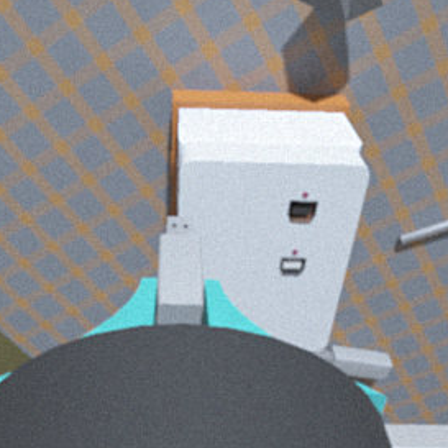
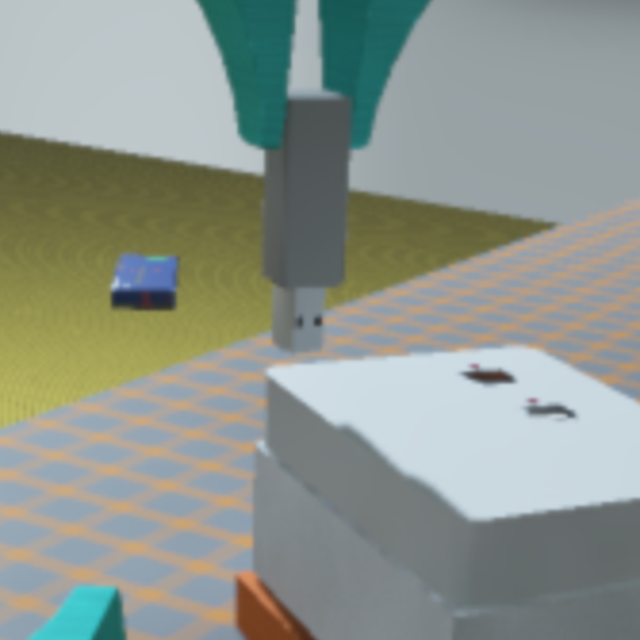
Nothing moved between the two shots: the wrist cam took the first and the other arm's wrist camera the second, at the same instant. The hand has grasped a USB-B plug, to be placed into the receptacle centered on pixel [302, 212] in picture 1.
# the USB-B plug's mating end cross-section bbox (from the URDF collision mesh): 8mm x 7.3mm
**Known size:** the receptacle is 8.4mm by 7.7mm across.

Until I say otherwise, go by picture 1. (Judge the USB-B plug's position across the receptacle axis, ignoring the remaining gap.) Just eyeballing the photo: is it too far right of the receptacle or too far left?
It's too far left.

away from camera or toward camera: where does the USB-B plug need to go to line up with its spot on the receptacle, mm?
away from camera, 8.2 mm

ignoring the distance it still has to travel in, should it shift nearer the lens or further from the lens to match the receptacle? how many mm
further from the lens, 8.2 mm

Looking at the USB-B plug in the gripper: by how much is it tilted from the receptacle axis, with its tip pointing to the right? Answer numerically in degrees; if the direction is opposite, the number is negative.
-1
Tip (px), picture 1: (179, 226)
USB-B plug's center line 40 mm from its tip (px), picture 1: (180, 308)
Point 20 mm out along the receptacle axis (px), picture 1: (313, 246)
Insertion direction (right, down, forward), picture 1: [0.00, -0.59, 0.80]
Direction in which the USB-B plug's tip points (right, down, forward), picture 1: [-0.01, -0.59, 0.80]
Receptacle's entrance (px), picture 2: (490, 377)
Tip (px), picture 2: (299, 347)
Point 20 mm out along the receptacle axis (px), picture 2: (498, 274)
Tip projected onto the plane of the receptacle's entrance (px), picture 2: (298, 396)
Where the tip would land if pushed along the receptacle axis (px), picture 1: (179, 211)
